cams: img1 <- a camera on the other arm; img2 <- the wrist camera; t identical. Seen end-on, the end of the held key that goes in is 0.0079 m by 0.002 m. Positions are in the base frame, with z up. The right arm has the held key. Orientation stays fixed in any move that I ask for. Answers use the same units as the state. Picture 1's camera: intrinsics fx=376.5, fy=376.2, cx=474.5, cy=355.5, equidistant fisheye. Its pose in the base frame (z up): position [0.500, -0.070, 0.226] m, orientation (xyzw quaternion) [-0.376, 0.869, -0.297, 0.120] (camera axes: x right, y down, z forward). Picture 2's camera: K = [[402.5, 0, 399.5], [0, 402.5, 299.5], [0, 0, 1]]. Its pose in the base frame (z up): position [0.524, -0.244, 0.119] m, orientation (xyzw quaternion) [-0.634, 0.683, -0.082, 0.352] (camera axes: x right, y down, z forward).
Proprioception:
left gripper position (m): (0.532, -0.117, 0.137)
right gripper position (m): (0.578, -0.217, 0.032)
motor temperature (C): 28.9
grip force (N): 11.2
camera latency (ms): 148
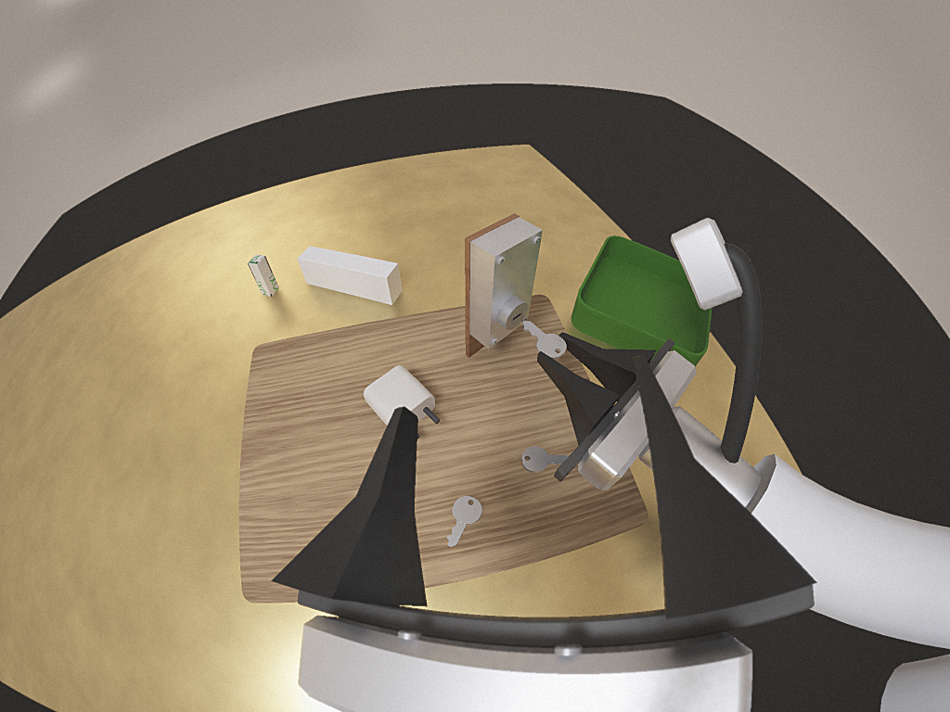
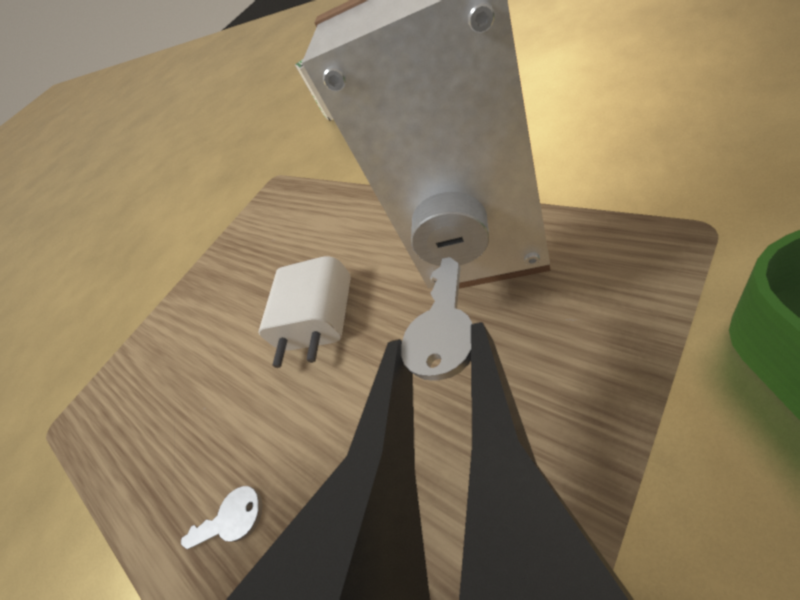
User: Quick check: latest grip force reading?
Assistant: 11.2 N

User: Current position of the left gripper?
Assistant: (0.532, -0.117, 0.137)

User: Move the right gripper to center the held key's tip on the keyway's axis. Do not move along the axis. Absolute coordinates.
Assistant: (0.578, -0.218, 0.032)
